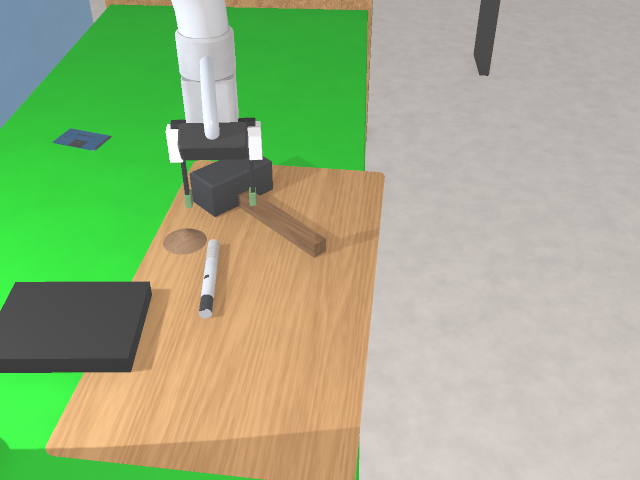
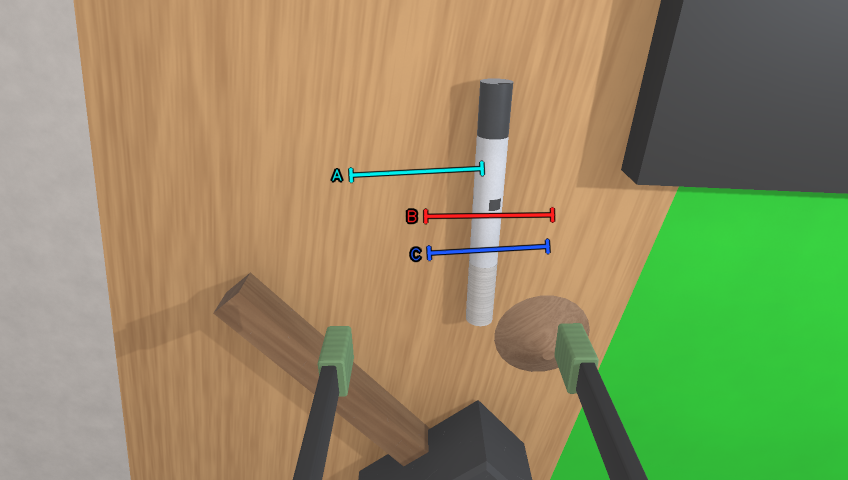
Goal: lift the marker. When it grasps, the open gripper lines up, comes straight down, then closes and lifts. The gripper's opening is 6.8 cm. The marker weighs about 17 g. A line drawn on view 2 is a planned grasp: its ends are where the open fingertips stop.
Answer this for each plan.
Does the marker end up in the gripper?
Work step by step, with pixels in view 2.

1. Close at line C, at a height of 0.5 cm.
Open fingertips: (429, 253) and (547, 246)
Way in: clear.
The fingers overlap it by 1.1 cm from their tips.
Width at the pads: 1.5 cm
Once gripped, the pads press on it head-on.
Weight: about 17 g
Center of mass: (486, 214), 2.5 cm horizontally from the middle of where it's gripped
The pads can hold that.
Answer: Yes.
